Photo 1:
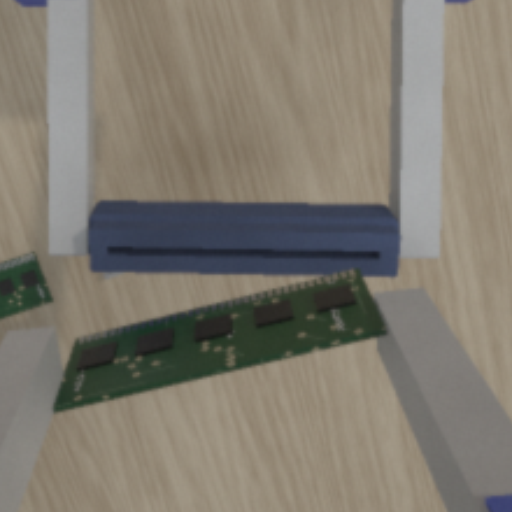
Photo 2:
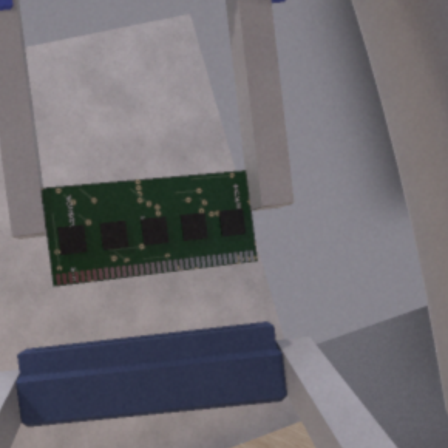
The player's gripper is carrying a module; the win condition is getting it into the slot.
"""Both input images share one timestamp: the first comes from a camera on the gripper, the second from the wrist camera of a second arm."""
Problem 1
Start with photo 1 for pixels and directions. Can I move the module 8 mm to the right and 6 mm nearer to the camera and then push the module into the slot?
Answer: No. Roll the module 16.4° clockwise, as seen from its back end. Then make that move, and push it straight in.
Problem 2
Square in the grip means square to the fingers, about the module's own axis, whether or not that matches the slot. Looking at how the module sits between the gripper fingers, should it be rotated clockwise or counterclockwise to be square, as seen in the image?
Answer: Clockwise
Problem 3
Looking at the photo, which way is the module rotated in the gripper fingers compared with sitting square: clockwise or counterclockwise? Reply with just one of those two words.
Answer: counterclockwise
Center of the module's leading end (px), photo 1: (214, 306)
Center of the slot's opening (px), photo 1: (242, 253)
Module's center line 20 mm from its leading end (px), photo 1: (215, 344)
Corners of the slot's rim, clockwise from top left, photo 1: (110, 246), (377, 251), (377, 259), (110, 255)
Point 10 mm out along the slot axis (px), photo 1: (244, 266)
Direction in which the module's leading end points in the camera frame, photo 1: [0.05, -0.30, 0.95]
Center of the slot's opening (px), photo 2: (143, 337)
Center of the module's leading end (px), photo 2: (159, 273)
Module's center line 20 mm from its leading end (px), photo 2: (151, 215)
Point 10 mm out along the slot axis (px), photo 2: (140, 307)
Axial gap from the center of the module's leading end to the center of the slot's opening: 20 mm
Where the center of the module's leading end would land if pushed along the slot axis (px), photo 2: (166, 332)
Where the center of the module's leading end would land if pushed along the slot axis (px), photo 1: (214, 275)
